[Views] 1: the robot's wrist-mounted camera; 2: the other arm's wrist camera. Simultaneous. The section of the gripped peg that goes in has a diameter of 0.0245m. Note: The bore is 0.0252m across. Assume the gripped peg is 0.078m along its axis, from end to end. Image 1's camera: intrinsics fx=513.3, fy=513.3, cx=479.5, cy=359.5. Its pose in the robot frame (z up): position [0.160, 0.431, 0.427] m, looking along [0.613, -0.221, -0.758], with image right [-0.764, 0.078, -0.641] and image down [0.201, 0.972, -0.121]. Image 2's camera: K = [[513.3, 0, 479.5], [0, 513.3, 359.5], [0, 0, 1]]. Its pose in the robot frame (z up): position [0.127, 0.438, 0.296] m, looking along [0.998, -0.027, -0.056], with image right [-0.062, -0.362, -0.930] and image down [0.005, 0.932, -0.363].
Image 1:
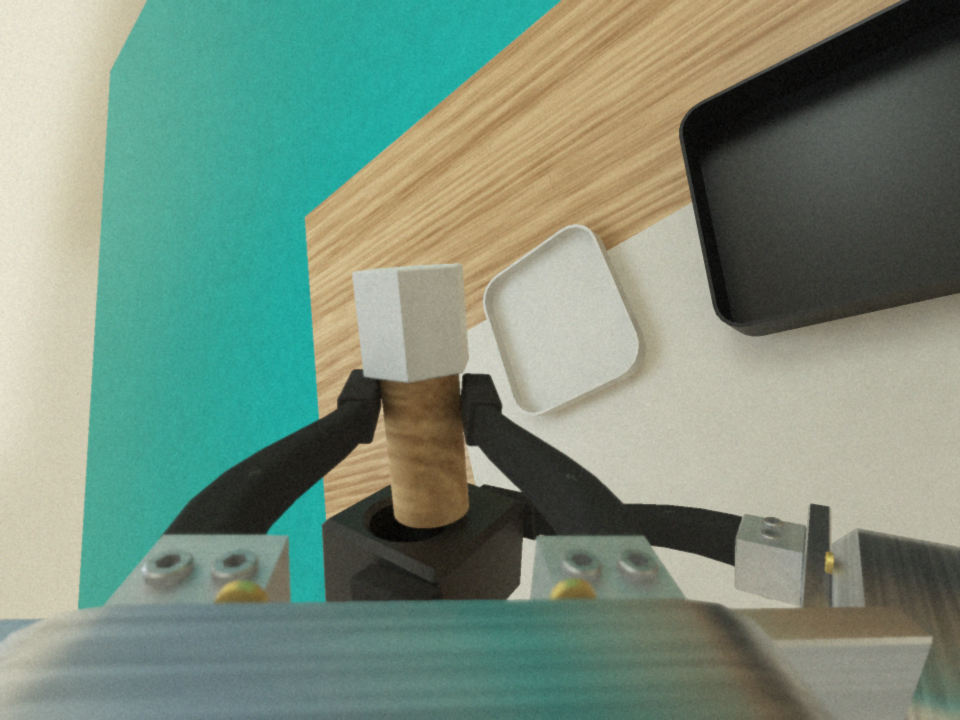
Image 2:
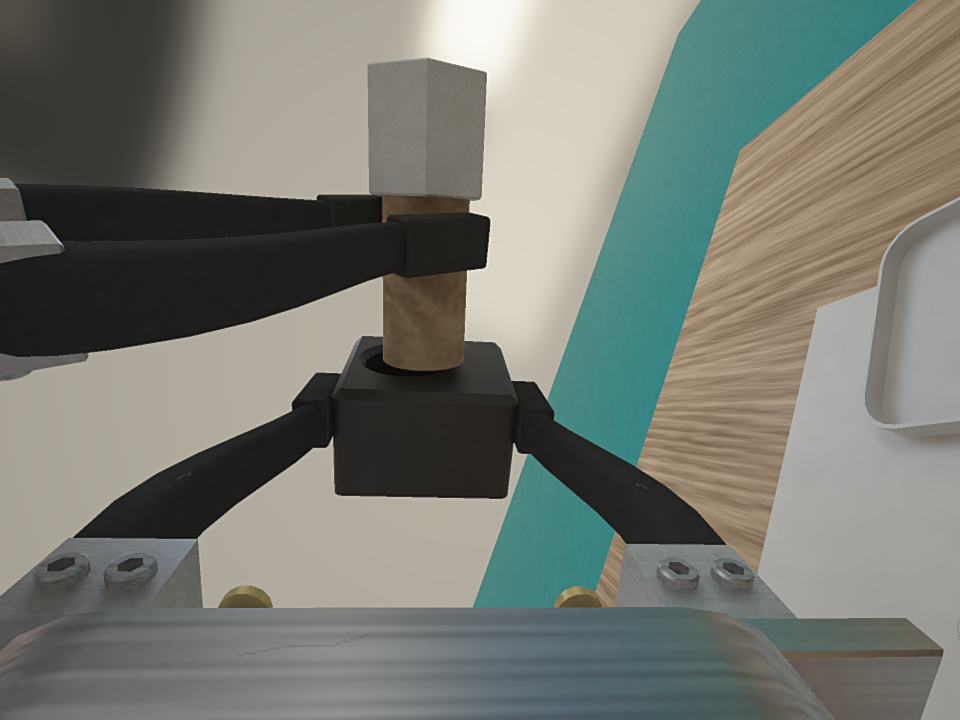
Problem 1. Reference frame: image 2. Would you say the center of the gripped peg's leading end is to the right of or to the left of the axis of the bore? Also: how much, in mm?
Right, 5 mm
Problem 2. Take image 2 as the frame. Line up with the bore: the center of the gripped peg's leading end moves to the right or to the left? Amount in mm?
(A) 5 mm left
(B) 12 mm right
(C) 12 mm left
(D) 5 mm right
A
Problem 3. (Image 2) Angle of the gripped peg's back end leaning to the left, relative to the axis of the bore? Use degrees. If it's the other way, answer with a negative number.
+1
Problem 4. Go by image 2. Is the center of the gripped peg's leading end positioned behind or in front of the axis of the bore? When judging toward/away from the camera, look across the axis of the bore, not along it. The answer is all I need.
In front
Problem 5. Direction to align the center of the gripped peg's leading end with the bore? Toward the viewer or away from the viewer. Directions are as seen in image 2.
Away
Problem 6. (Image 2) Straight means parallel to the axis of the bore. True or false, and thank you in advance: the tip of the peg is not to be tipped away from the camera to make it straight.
False
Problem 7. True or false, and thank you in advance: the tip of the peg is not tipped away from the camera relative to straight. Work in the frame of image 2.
True
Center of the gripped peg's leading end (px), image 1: x=431, y=508
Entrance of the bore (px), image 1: x=408, y=516
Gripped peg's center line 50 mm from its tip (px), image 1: x=418, y=359
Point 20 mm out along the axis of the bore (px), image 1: x=408, y=459
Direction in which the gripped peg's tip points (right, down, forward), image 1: [0.06, 0.97, 0.21]
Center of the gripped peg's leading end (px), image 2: x=423, y=358
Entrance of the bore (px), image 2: x=405, y=358
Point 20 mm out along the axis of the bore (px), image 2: x=407, y=296
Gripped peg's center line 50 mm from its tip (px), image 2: x=426, y=187
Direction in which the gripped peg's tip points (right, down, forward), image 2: [-0.05, 0.96, 0.27]
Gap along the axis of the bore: 2 mm
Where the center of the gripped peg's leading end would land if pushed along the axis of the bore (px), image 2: x=423, y=365
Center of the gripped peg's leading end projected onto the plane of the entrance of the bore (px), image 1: x=431, y=513
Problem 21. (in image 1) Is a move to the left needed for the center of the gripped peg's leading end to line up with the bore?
Yes
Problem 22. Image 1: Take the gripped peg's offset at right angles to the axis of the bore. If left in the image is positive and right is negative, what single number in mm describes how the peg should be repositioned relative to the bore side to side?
+8 mm
